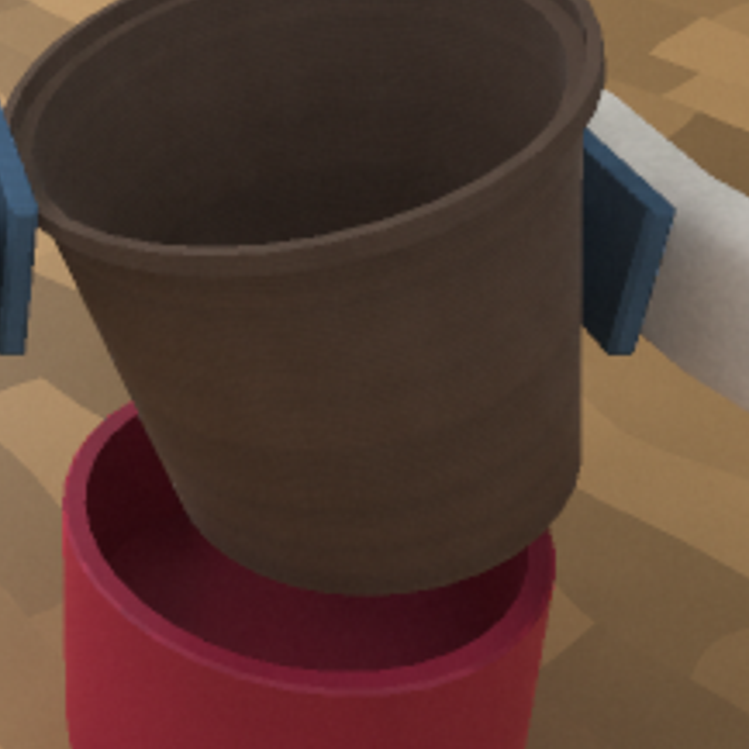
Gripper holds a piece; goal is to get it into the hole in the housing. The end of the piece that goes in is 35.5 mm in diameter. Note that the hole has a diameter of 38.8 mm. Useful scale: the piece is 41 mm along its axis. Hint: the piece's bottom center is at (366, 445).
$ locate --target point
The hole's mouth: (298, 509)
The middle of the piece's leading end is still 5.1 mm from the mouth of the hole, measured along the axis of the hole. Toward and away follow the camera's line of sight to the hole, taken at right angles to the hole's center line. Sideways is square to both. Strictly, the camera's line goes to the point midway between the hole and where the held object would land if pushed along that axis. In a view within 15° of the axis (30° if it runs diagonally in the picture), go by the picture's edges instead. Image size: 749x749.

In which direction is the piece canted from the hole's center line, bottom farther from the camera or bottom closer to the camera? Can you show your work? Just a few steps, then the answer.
If it were straight, the piece would be seen about 51° from end-on
It's seen about 46° from end-on
Its upper end leans 51 - 46 = 5° closer to the camera, so its bottom points farther from the camera
Final answer: Farther
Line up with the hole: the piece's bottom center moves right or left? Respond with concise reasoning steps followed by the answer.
Bottom at (366, 445), hole at (298, 509)
Gap along the axis ≈ 5.1 mm
Pushed straight in, it lands at (362, 487)
Its miss has a component of 62.9 px right
Scale that way ≈ 11.49 px/mm
Offset = 62.9 / 11.49 = 5.5 mm
Final answer: Left
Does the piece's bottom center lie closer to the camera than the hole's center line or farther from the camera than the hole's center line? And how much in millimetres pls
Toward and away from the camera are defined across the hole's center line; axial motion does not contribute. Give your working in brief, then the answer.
Bottom at (366, 445), hole at (298, 509)
Gap along the axis ≈ 5.1 mm
Pushed straight in, it lands at (362, 487)
Its miss has a component of 32.0 px farther from the camera
Scale that way ≈ 7.11 px/mm
Offset = 32.0 / 7.11 = 4.5 mm
Final answer: 4.5 mm farther
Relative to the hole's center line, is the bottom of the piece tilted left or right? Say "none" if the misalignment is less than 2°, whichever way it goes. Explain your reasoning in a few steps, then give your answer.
Bottom at (366, 445)
30 mm back along its center line: (303, 186)
If it were straight, that would be at (393, 167)
The difference has a component of 87.9 px left
At about 12.72 px/mm, that's 87.9 / 12.72 = 6.9 mm
Its upper end leans asin(6.9 / 30) = 13° that way, so its bottom points right
Final answer: Right
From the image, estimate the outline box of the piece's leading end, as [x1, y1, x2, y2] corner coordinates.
[174, 320, 581, 594]
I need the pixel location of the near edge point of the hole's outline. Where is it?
(281, 665)
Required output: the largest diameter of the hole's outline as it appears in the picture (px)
447
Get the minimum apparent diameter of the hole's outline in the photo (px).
282
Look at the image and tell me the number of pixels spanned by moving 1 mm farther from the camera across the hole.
7.2
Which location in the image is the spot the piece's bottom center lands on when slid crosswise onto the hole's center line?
(301, 467)
